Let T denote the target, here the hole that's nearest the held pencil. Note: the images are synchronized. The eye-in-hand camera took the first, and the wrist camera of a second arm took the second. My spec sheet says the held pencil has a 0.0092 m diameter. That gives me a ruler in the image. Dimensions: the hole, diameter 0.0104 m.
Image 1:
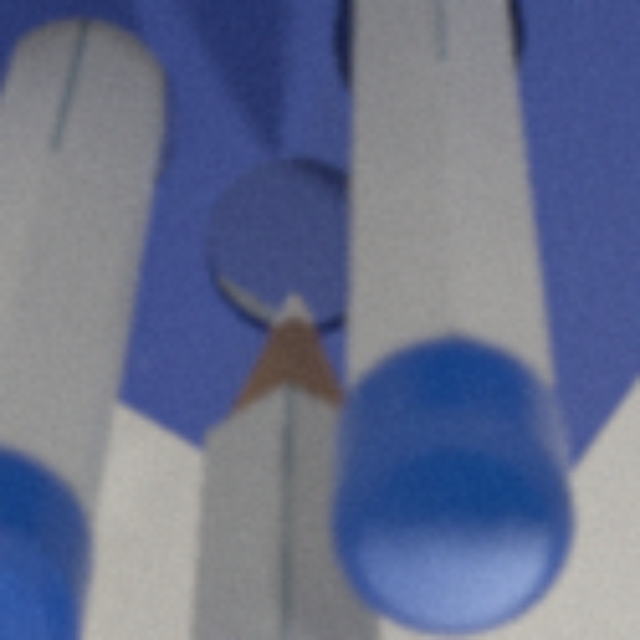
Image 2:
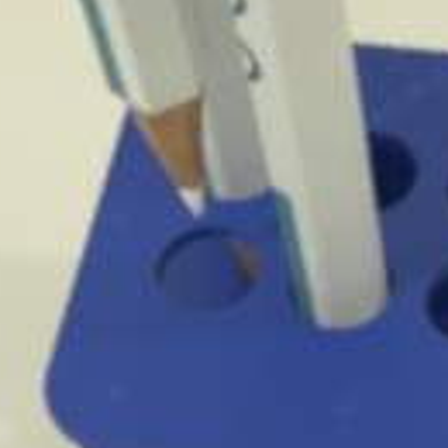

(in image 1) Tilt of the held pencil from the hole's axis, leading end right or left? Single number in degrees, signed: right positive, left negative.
-1
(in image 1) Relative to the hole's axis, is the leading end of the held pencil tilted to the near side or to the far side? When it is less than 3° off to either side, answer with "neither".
neither
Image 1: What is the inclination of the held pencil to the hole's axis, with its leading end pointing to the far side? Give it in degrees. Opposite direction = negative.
0
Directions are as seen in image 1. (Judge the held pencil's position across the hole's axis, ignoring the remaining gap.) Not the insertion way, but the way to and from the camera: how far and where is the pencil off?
1 mm too close to the camera
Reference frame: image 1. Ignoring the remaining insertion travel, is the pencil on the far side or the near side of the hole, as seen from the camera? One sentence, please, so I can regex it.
It is on the near side.
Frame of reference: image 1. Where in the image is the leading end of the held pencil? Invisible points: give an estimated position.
(294,303)
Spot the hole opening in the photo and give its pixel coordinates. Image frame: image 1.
(296,249)
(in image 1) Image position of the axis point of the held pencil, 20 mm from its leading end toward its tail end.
(291,463)
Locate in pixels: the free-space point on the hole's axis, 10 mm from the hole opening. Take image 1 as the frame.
(292,318)
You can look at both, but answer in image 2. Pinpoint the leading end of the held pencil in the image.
(198,211)
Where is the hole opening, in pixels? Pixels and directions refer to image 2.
(208,268)
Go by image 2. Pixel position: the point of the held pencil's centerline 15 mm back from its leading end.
(171,116)
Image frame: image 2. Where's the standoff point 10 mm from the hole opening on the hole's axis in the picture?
(191,210)
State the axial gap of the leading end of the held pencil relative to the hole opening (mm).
10
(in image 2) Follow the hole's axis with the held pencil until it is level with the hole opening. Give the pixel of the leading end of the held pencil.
(214,267)
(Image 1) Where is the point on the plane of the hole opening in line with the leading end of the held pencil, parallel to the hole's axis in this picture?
(298,238)
